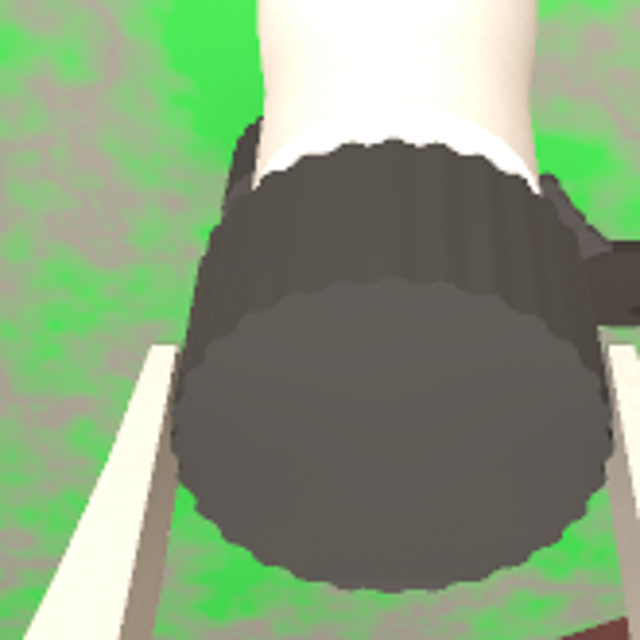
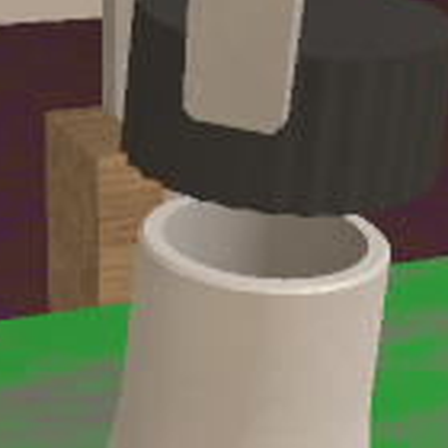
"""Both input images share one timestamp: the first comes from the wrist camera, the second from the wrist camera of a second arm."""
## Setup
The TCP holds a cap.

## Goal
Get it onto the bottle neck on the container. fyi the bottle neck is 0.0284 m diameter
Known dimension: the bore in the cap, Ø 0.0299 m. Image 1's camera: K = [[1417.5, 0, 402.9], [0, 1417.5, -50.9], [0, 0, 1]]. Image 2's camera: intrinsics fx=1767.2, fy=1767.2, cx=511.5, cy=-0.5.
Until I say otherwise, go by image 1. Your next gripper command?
It's lined up and straight, so push it straight on.
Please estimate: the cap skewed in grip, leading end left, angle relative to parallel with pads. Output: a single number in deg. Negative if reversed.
0
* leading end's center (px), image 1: (393, 297)
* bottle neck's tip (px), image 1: (396, 231)
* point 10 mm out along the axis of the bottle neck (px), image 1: (395, 304)
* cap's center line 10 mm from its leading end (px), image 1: (392, 381)
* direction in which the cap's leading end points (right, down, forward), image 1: [0.00, -0.48, 0.88]
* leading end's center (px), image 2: (280, 155)
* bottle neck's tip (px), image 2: (266, 235)
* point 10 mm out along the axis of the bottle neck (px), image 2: (276, 152)
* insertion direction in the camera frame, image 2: [-0.14, 0.96, 0.25]
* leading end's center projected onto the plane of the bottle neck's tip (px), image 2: (270, 235)
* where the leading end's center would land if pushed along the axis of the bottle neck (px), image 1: (393, 227)
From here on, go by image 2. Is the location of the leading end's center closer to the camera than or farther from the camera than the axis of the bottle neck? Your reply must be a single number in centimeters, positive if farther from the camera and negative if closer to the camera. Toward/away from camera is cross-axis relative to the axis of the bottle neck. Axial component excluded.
+0.01
